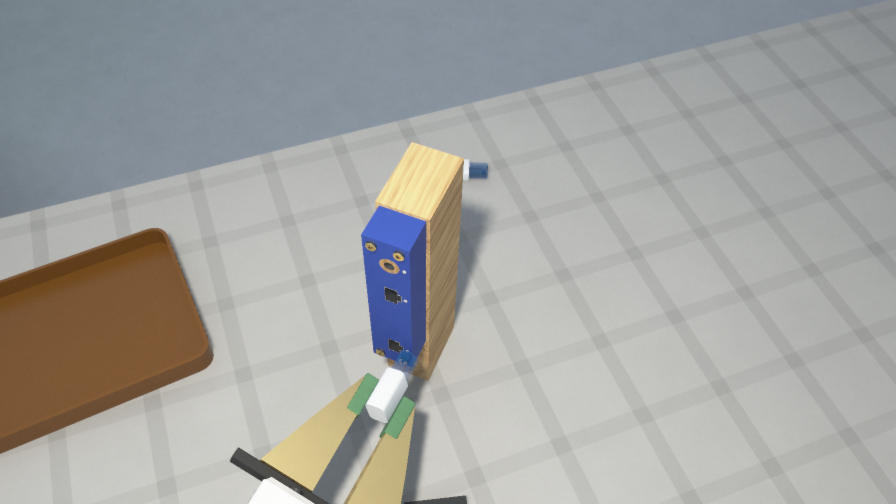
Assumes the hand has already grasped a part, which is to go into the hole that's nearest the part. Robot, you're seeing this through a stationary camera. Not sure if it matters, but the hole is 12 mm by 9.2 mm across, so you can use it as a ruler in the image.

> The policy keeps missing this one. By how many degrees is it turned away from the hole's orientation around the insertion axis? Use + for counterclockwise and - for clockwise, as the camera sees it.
11.1°

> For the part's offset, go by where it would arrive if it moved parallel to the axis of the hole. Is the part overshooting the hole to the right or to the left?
right

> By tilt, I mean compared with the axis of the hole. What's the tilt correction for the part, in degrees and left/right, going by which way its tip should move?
2.7° left

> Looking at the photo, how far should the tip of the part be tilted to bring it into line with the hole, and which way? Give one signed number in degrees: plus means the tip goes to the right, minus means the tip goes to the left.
-2.7°

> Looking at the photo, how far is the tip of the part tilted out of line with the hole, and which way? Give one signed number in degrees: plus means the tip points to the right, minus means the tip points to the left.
2.7°
